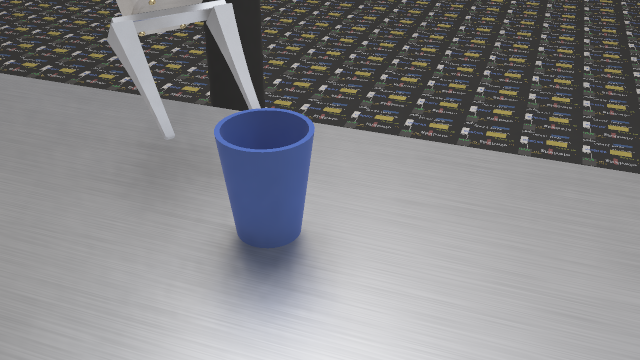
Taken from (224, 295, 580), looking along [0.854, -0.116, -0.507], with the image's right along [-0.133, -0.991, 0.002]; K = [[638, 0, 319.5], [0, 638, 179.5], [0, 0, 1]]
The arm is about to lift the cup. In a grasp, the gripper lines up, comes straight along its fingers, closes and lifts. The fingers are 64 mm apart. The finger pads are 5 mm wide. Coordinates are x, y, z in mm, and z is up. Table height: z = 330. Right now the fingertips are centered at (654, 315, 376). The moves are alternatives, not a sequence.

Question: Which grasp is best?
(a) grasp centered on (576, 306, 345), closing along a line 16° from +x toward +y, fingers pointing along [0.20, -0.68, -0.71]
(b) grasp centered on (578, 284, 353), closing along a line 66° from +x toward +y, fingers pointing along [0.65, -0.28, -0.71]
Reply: (b)
